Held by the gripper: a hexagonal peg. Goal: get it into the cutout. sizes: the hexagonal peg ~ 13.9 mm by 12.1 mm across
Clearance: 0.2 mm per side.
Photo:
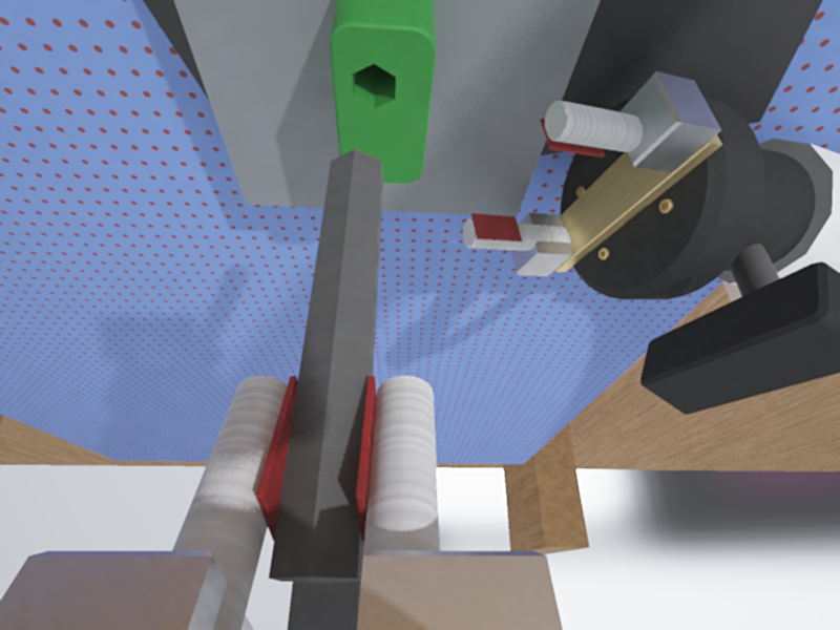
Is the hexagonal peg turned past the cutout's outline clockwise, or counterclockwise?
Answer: counterclockwise

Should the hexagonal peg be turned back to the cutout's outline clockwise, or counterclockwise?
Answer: clockwise

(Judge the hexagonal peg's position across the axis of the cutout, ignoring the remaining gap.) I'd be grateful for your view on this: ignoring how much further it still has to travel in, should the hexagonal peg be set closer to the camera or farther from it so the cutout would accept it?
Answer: farther

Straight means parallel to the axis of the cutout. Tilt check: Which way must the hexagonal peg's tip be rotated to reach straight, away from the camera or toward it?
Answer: The tip must be rotated 3° toward the camera.

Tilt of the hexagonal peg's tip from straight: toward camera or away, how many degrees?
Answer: Away, 3°

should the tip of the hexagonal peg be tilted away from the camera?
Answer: no

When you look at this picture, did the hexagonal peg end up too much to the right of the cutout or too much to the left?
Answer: left
